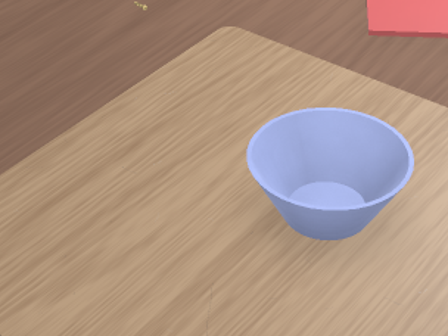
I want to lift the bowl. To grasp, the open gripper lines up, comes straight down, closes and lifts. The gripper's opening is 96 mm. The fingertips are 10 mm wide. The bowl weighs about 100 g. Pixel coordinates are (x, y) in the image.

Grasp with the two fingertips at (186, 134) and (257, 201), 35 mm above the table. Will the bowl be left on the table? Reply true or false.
true
